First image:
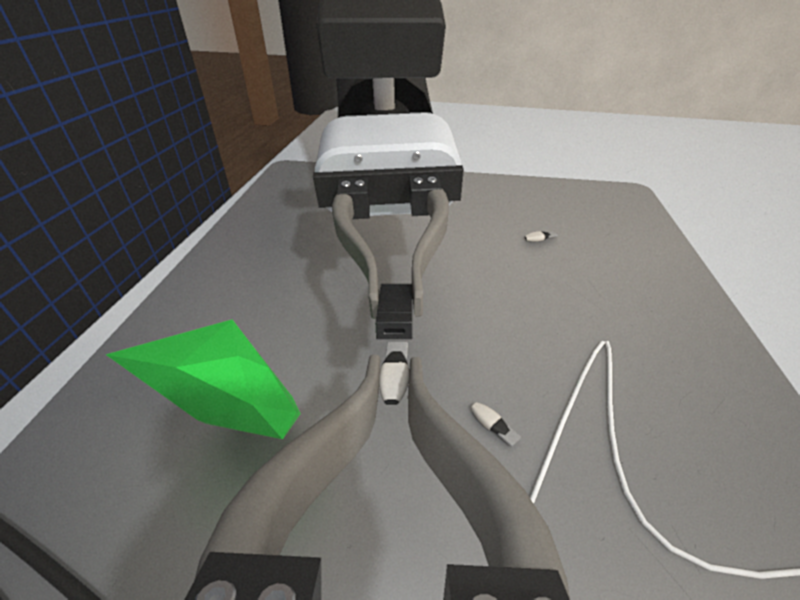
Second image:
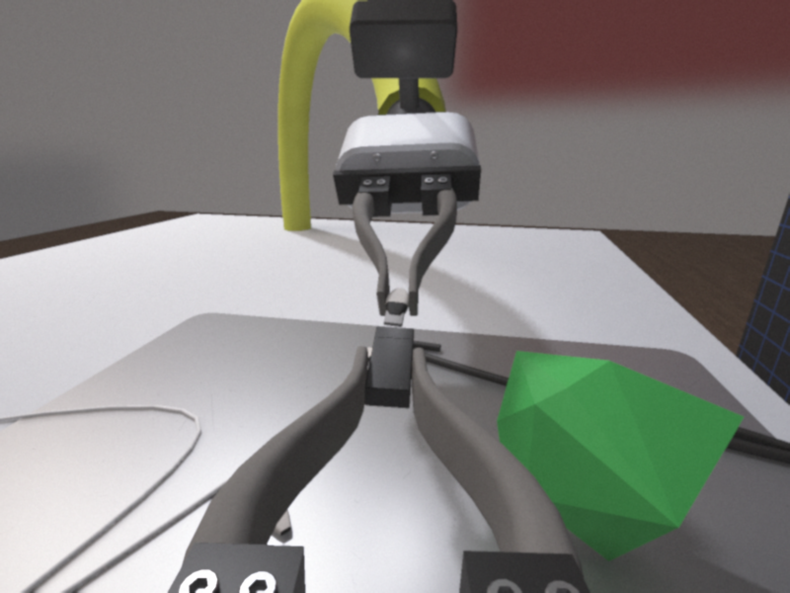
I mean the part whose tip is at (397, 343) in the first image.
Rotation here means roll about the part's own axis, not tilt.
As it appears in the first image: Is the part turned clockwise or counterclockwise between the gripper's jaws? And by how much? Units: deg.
counterclockwise, 7 degrees
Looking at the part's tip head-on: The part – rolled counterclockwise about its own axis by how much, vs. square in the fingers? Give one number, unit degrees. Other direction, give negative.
-7
